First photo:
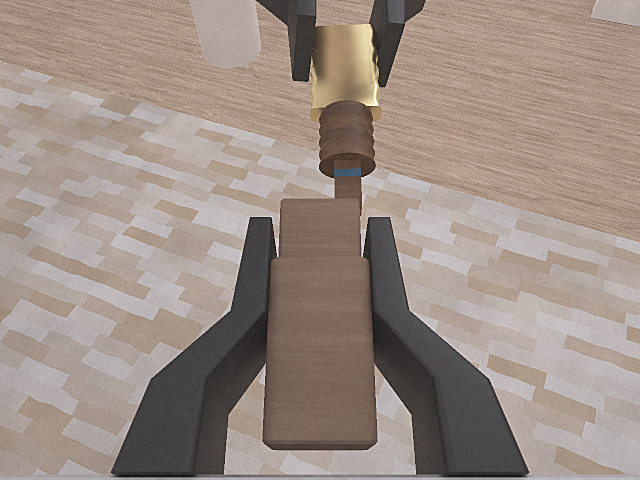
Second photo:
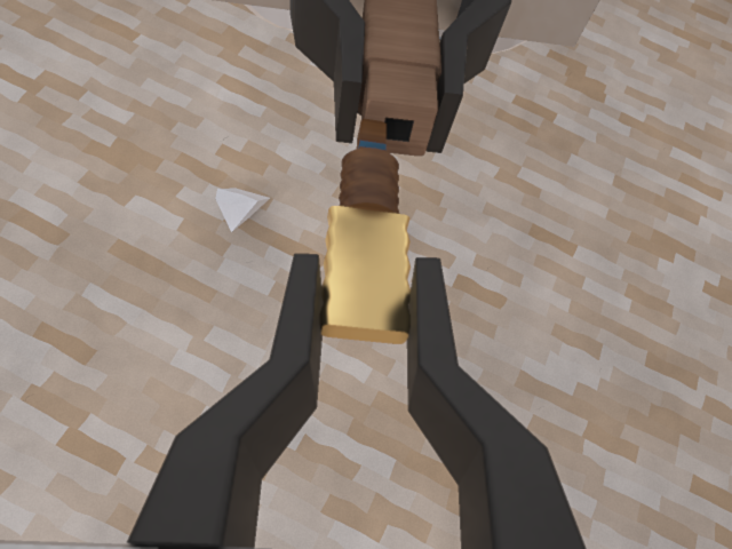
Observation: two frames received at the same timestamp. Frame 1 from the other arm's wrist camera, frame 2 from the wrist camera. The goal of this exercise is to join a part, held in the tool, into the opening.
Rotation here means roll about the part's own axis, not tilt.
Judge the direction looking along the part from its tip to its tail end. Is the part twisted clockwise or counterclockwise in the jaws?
counterclockwise

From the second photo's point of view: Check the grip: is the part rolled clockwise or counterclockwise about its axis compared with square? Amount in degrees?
clockwise, 9 degrees

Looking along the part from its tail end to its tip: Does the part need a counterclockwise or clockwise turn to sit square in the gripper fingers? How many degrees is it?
counterclockwise, 9 degrees

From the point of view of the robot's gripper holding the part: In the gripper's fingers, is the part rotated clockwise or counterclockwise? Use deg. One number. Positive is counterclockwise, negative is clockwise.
-9
